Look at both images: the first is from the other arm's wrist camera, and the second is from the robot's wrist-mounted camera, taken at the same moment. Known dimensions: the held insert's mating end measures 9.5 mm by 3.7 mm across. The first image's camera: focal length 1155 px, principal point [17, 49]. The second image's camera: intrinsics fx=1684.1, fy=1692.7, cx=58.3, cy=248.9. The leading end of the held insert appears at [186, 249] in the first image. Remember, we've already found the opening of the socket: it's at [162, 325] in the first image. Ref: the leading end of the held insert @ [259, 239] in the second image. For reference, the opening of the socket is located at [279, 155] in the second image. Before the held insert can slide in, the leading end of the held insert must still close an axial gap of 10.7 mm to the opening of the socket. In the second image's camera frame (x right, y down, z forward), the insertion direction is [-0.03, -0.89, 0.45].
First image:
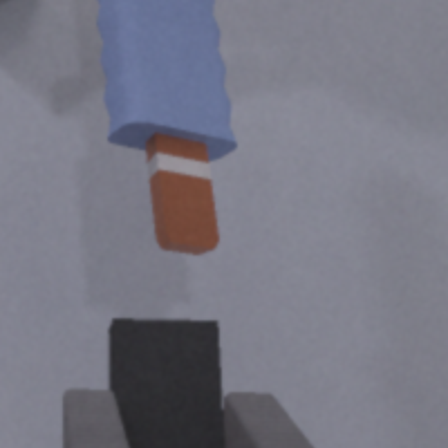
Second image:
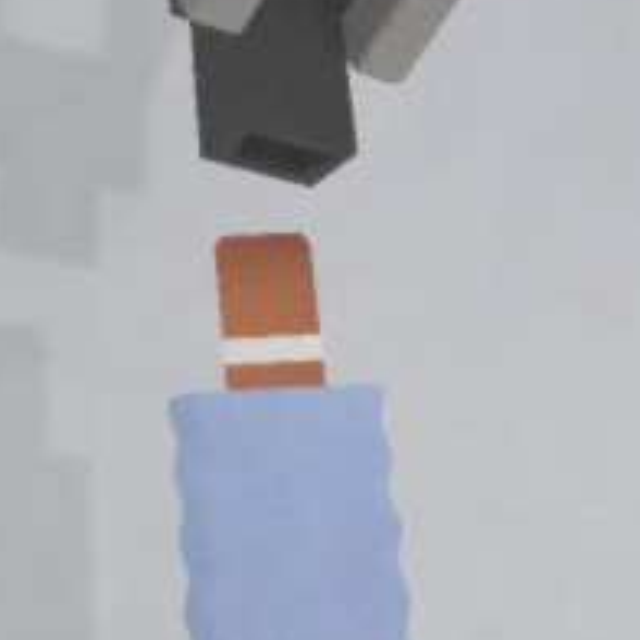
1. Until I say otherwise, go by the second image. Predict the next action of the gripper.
Tilt the held insert's back end 6° closer to the camera, pivoting on its tip. Roll it 30° clockwise, as seen from its back end. Move the held insert 2.8 mm right and 2.6 mm farther from the camera. Then slide it straight in.
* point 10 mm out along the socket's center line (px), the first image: [159, 254]
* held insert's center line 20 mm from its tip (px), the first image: [170, 121]
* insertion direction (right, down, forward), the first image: [-0.02, 0.90, -0.43]
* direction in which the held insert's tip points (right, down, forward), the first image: [0.05, 0.87, -0.49]
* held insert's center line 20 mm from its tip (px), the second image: [278, 435]
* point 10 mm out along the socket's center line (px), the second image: [287, 242]
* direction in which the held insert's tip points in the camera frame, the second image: [-0.05, -0.93, 0.37]
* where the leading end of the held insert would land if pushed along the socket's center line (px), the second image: [250, 146]
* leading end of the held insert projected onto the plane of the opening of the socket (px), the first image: [189, 325]
